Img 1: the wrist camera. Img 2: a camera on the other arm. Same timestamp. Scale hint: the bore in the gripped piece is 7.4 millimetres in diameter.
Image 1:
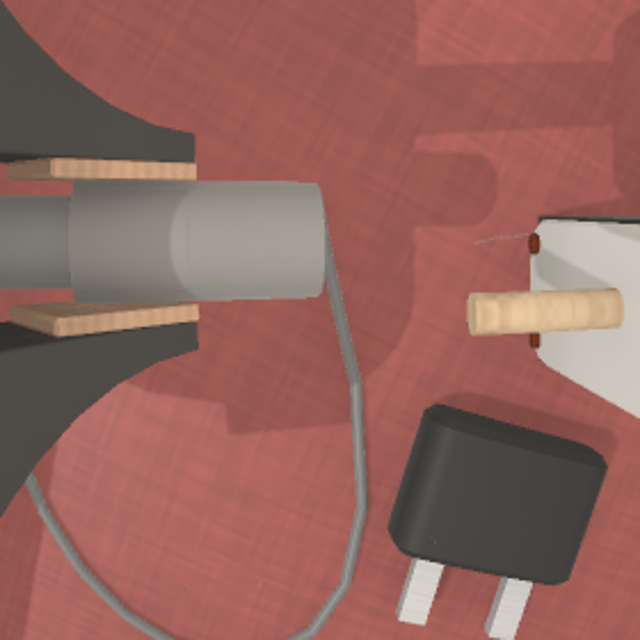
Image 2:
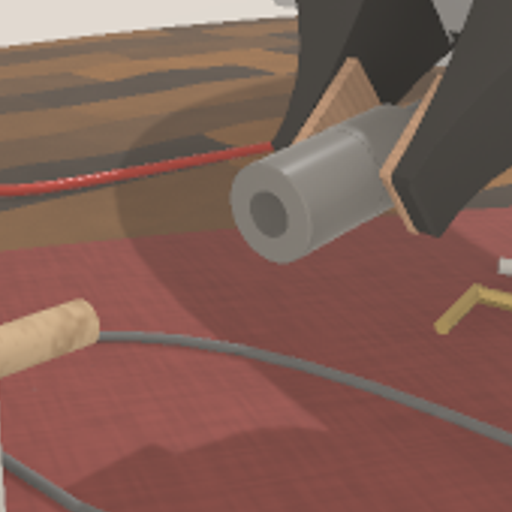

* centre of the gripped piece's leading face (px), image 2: [268, 214]
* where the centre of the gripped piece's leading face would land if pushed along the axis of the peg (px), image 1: [493, 238]
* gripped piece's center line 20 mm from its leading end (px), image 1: [173, 241]
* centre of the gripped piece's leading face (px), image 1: [316, 239]
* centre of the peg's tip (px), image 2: [84, 321]
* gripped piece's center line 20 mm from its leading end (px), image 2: [349, 173]

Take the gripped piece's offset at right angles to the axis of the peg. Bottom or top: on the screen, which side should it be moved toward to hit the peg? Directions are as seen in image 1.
bottom

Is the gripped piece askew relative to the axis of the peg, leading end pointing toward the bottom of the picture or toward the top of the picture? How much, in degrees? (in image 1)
1.0° up
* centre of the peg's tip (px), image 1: [471, 314]
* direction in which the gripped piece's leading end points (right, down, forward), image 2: [-0.78, 0.43, -0.46]
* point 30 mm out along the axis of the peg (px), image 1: [285, 319]
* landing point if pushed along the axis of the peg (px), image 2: [143, 253]
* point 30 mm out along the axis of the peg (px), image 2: [225, 272]

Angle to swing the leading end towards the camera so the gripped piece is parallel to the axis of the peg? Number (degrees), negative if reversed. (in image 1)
7.7

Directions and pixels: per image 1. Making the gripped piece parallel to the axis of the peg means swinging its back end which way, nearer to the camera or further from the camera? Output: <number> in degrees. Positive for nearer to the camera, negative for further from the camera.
-7.7

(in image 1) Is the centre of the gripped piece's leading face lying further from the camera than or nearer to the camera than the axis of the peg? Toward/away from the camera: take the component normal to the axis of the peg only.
nearer

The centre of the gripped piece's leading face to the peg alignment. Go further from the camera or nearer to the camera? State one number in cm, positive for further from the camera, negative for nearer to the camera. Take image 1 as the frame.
1.50

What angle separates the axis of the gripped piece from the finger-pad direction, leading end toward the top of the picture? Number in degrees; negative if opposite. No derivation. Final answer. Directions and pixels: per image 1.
0.0
